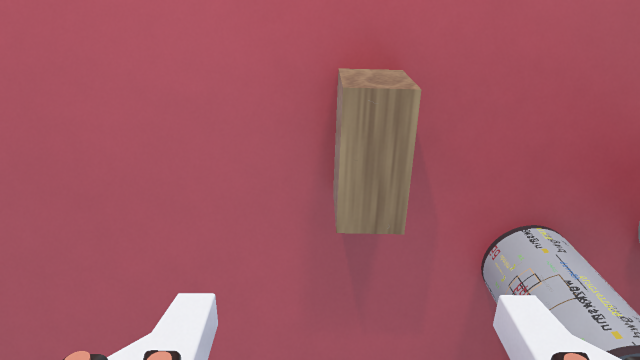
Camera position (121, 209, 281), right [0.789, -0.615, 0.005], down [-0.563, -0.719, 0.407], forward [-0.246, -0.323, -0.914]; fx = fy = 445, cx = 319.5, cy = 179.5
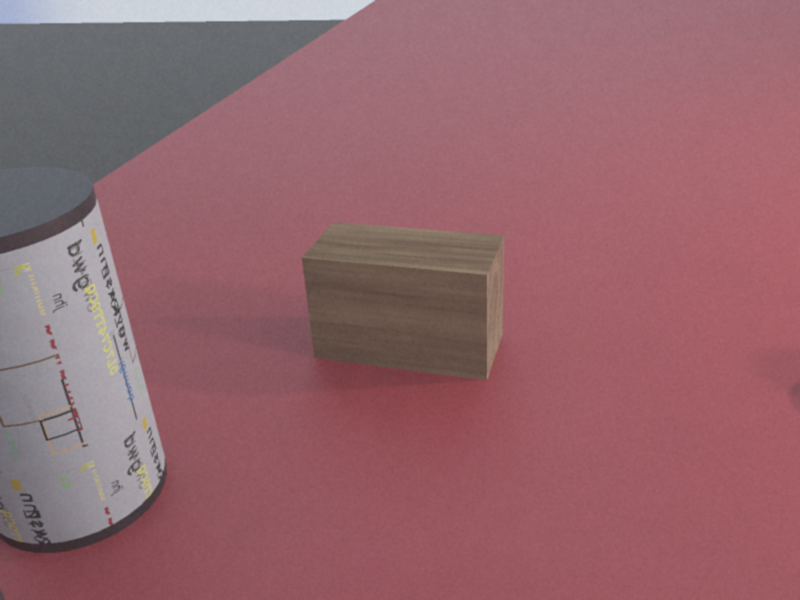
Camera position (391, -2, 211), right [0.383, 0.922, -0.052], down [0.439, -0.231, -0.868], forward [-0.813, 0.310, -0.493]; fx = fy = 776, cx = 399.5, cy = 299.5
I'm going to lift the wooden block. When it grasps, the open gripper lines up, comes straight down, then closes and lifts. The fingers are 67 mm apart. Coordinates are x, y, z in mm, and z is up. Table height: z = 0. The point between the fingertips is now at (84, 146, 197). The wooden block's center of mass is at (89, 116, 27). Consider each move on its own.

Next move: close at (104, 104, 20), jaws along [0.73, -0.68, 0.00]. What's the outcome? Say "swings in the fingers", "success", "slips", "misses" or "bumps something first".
bumps something first

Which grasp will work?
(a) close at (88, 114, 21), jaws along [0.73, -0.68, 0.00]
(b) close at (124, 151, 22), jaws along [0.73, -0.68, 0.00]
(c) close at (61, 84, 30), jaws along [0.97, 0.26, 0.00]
(a)

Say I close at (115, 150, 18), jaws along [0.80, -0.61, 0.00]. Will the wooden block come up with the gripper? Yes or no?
Yes

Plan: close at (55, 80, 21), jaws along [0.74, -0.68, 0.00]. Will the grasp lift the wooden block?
No.

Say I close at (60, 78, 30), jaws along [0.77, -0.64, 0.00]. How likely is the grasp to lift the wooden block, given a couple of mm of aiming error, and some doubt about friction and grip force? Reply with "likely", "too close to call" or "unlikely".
too close to call

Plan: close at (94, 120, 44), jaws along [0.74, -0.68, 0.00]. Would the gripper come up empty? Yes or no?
No

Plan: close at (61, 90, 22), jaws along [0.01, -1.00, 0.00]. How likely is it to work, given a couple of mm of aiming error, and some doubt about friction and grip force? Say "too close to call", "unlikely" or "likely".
unlikely

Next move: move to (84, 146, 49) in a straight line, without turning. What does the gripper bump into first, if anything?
The wooden block
